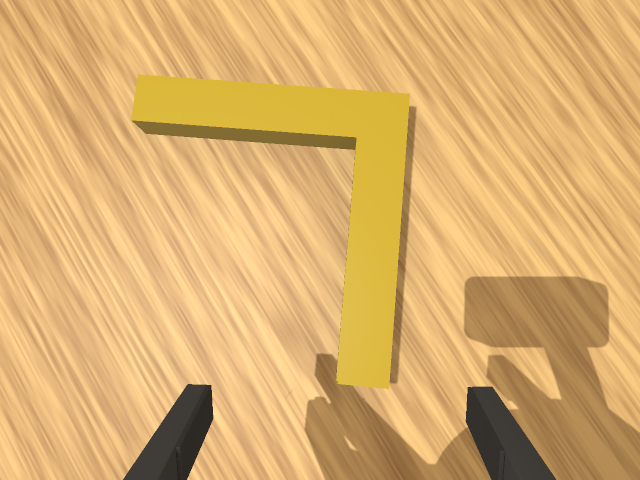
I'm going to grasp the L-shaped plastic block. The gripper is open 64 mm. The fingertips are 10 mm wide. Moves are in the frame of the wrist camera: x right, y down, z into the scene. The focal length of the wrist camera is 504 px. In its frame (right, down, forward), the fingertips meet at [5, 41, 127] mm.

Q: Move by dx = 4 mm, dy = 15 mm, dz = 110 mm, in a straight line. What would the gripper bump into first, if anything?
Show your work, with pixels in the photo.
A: Path of the gripper's tip: [338, 402] to [338, 359]
Height above the table: 99 mm to -12 mm
After 98 mm, a finger hits the table at [263, 371].
Answer: The table
